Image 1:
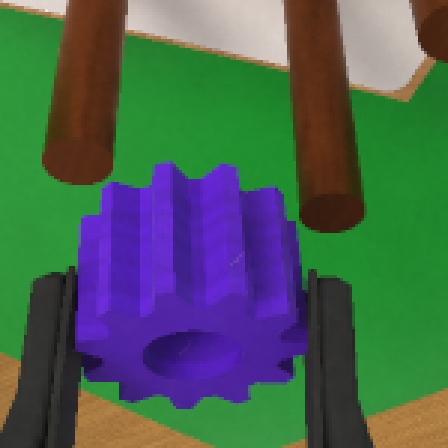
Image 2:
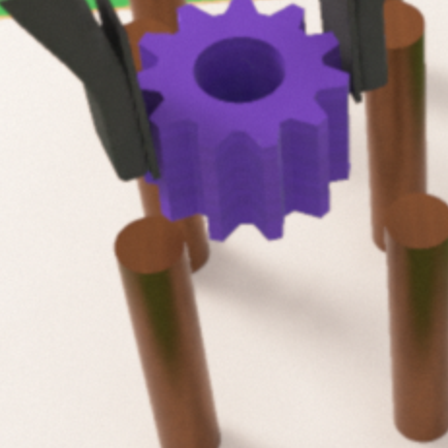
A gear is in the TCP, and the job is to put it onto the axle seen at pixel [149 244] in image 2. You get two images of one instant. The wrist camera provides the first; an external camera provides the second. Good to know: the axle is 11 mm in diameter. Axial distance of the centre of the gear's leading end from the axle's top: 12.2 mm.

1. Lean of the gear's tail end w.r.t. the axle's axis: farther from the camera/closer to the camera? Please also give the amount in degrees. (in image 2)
2 degrees farther
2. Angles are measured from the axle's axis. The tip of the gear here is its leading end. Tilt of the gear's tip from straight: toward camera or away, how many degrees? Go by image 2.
Toward, 2°
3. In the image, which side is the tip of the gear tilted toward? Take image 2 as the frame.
Left
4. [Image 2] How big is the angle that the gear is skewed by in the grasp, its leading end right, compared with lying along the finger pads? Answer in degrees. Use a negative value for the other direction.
-4
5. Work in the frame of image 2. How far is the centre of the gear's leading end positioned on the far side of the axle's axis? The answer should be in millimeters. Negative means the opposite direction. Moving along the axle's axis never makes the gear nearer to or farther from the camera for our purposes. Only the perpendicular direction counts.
2.6
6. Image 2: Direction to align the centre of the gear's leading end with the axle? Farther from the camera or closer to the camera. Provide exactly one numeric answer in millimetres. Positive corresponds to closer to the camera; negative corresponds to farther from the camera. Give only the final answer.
2.6
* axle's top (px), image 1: (77, 163)
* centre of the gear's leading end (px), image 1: (187, 233)
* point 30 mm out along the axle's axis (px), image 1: (59, 337)
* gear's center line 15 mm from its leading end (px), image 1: (191, 322)
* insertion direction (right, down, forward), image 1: [-0.02, -0.82, 0.58]
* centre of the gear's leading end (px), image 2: (247, 164)
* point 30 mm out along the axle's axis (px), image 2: (122, 117)
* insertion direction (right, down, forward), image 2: [-0.03, 0.56, 0.83]
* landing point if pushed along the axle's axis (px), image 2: (254, 214)
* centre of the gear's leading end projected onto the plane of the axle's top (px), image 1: (188, 167)
